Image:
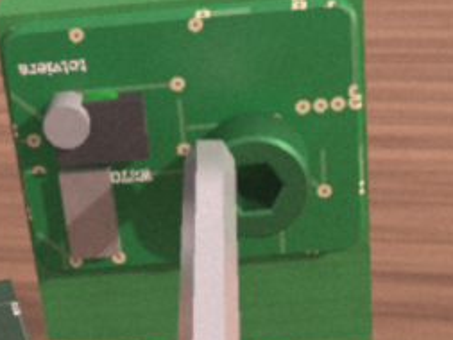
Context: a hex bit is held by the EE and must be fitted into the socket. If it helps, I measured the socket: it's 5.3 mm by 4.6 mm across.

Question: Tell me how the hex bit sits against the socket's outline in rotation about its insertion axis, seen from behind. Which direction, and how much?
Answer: Clockwise, 6 degrees
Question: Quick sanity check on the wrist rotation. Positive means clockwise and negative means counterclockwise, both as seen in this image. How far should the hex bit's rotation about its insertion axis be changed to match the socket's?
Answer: -6°
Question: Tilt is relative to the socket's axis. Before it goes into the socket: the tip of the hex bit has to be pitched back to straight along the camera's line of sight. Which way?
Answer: Away from the lens
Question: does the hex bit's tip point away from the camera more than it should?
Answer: no
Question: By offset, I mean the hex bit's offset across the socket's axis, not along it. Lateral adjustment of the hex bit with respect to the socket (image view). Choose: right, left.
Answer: Right
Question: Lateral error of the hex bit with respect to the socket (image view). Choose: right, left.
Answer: Left
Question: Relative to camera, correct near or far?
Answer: Far
